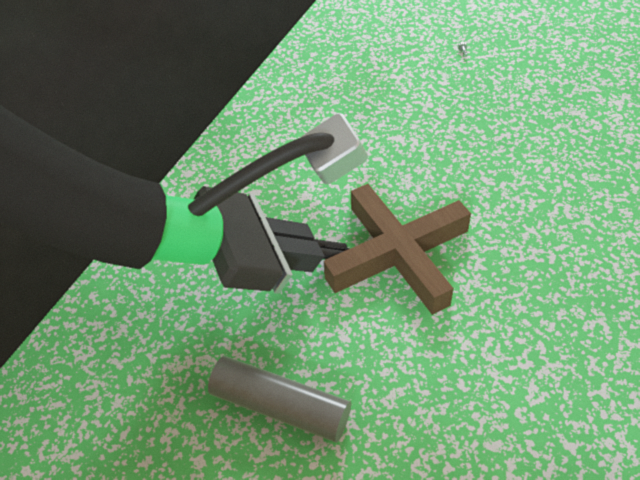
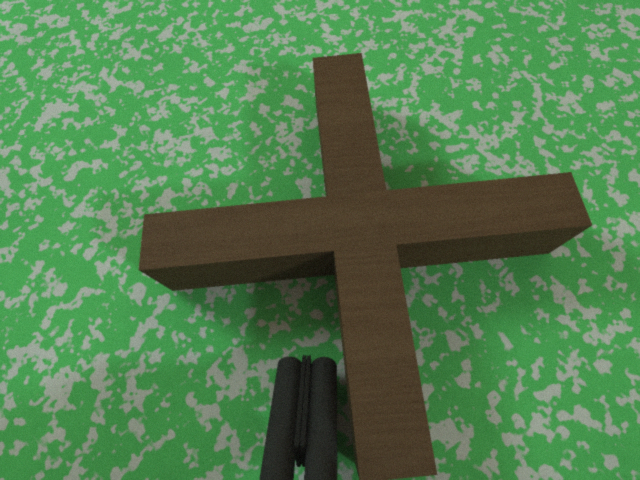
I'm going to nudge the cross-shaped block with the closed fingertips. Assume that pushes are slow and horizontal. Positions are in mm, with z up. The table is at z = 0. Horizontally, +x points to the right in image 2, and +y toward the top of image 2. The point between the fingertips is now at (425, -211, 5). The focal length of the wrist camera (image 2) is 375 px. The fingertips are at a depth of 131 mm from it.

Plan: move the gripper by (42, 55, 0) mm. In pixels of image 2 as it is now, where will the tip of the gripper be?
(413, 219)

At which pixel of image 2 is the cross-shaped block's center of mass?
(358, 235)

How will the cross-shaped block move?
It slides, and turns counterclockwise by about 40° (seen from above).

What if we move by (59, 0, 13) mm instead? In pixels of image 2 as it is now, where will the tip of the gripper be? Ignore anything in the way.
(493, 362)
